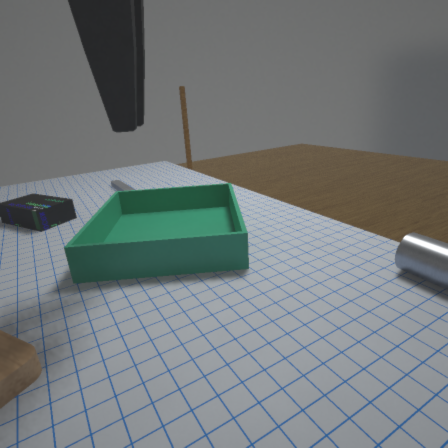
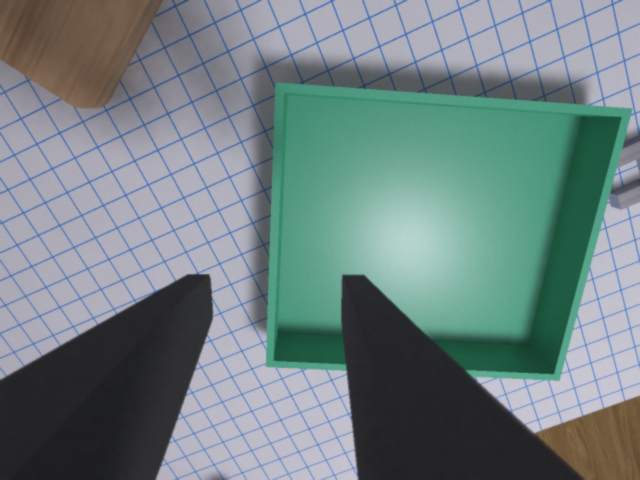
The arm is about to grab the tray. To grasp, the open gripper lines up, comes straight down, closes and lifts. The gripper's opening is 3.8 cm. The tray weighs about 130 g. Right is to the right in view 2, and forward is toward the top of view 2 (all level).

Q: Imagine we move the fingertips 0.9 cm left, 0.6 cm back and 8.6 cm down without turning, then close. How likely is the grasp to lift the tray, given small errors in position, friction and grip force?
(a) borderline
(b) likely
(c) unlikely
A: a

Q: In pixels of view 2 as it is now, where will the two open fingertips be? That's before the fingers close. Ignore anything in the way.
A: (233, 234) and (311, 234)

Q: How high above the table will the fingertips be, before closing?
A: 3.2 cm
